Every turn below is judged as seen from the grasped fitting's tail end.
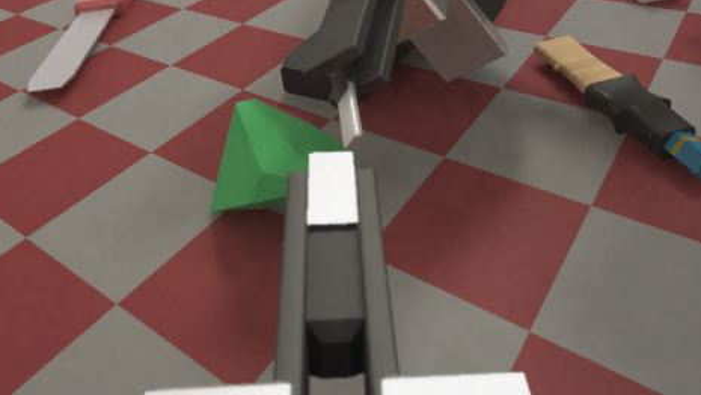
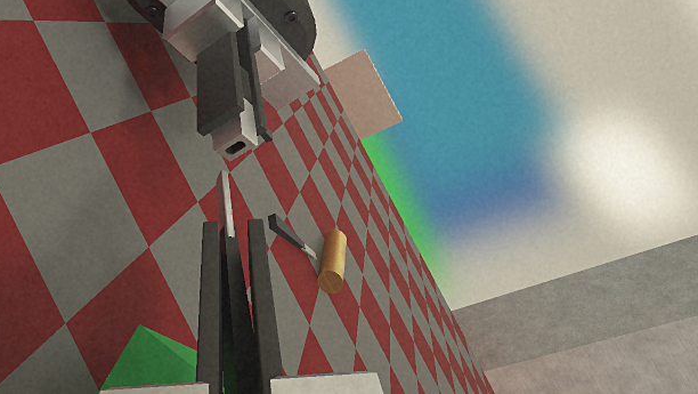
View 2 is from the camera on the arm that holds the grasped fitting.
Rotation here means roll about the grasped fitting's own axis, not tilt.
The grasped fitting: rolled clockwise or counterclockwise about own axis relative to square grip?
clockwise

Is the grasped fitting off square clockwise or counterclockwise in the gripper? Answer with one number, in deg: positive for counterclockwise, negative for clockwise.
-20
